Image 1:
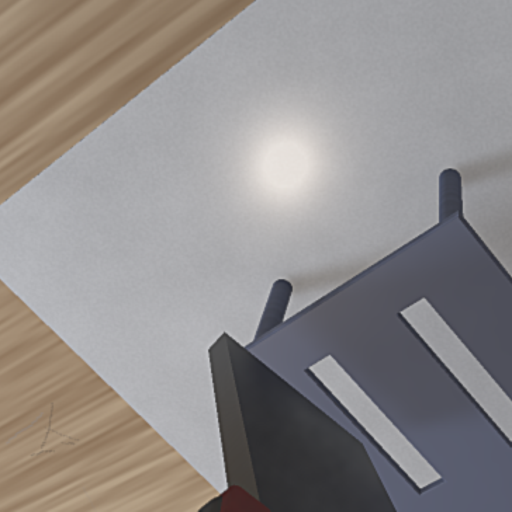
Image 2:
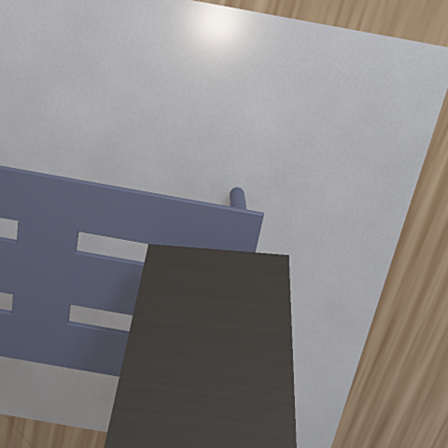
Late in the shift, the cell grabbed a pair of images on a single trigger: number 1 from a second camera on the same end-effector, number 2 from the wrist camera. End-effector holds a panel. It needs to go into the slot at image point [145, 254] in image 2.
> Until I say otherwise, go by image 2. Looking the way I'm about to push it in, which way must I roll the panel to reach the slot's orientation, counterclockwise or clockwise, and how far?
Clockwise, 7°.

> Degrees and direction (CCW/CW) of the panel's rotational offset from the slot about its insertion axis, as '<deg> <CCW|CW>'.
7 CCW

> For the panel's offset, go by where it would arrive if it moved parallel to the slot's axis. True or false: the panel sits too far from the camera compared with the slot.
False

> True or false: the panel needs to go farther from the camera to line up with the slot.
True

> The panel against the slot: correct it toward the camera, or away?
away

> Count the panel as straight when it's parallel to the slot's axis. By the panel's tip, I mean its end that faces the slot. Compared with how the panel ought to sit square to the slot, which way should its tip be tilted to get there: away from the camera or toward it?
Away from the camera

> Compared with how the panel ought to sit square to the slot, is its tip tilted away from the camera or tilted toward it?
Toward it

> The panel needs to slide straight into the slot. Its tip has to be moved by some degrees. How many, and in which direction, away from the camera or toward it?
23 degrees, away from the camera.

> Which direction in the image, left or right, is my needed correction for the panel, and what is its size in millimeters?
Left, 19.9 mm

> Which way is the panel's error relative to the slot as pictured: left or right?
Right

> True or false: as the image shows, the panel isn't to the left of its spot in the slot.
True
